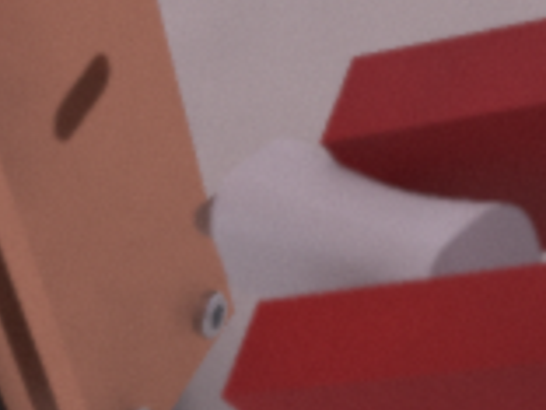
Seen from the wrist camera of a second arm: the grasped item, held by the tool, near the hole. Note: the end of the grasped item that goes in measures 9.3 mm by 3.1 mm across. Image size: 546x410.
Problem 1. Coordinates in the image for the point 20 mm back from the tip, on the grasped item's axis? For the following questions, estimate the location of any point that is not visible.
(361, 247)

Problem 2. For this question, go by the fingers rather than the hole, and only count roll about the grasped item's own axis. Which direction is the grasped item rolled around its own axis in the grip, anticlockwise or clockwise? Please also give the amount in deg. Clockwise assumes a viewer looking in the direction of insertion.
17° clockwise

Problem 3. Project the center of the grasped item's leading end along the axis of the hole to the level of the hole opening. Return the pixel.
(118, 169)

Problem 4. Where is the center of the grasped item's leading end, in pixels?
(226, 201)

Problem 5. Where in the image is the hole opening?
(82, 97)

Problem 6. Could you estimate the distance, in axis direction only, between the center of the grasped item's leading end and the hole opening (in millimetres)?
12.1

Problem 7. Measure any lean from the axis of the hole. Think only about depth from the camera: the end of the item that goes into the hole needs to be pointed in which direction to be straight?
Toward the camera

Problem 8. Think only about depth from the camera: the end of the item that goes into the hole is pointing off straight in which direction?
Away from the camera

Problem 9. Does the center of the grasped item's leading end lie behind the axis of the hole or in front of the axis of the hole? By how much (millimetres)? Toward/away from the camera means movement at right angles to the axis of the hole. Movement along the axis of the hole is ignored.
10.3 mm behind

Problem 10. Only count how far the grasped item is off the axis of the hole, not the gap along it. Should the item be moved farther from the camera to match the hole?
No

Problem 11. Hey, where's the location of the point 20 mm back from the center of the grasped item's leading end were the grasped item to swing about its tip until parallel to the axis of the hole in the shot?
(408, 256)
